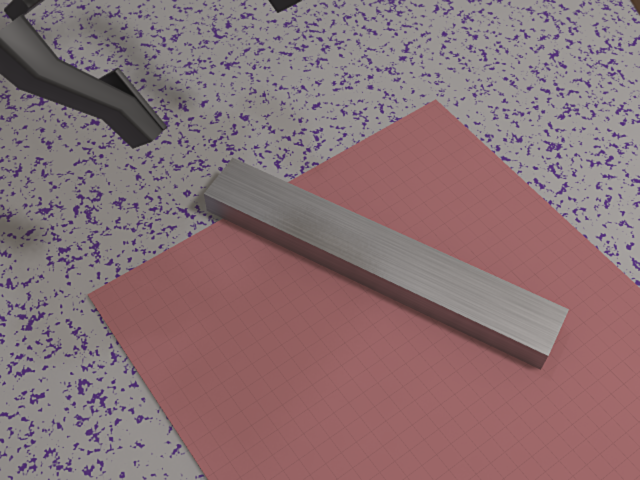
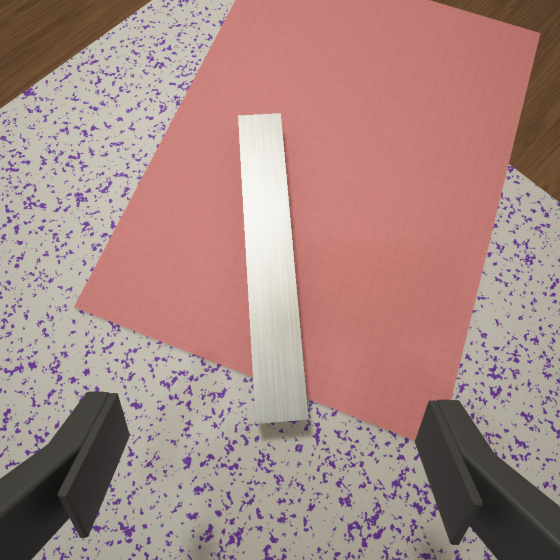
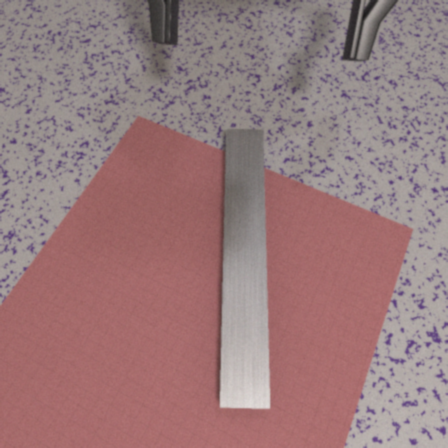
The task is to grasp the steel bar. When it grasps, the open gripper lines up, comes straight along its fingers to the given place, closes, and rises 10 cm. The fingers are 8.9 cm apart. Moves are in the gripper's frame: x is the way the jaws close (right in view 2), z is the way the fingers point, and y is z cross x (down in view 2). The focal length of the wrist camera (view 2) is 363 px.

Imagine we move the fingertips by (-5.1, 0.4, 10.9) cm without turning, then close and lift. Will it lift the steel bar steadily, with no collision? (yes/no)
no
